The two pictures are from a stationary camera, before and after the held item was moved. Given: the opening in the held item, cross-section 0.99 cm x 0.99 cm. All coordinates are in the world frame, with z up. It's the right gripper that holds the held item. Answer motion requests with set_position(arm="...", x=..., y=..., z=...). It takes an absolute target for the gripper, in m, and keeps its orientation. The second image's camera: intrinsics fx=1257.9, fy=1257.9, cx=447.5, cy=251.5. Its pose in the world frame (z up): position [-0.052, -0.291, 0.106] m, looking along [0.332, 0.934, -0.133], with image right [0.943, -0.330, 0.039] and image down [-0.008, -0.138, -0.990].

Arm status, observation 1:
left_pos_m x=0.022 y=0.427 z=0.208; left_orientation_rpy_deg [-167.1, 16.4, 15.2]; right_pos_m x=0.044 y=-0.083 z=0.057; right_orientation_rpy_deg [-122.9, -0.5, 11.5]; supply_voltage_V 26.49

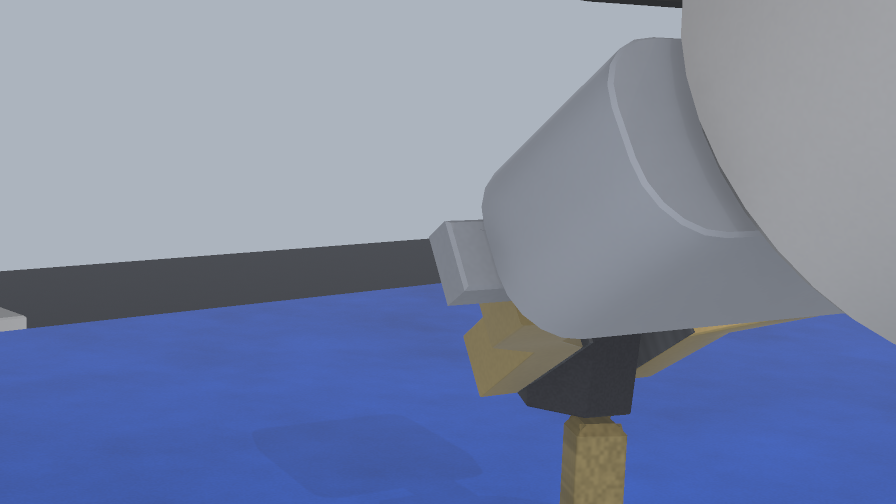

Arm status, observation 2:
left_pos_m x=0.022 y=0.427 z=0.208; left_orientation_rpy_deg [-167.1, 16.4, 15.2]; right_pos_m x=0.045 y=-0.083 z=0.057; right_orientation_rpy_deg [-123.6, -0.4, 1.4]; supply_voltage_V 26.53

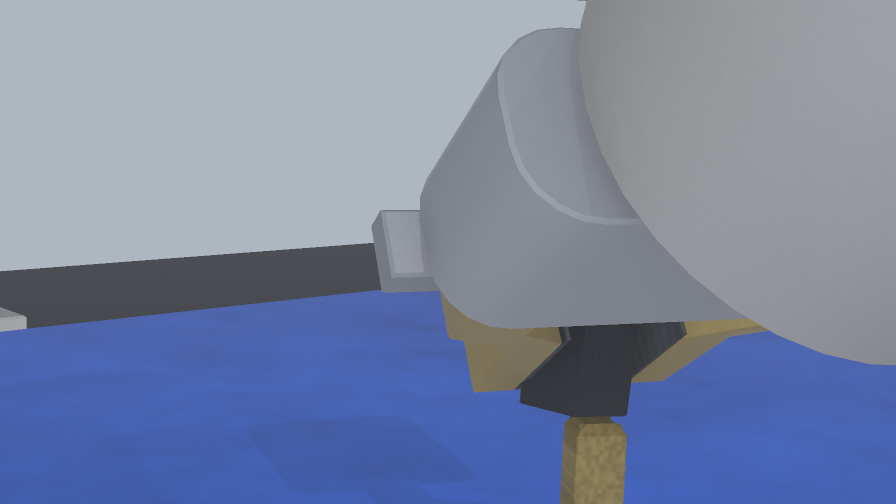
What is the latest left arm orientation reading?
[-167.1, 16.4, 15.2]
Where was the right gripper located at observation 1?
x=0.044 y=-0.083 z=0.057
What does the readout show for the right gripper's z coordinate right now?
0.057
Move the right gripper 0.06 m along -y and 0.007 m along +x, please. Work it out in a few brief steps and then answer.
Now at x=0.045 y=-0.083 z=0.057
Move by x=0.007 y=-0.060 z=0.000
x: 0.045 + 0.007 = 0.052
y: -0.083 - 0.060 = -0.143
z: 0.057 + 0.000 = 0.057
Answer: set_position(arm="right", x=0.052, y=-0.143, z=0.057)
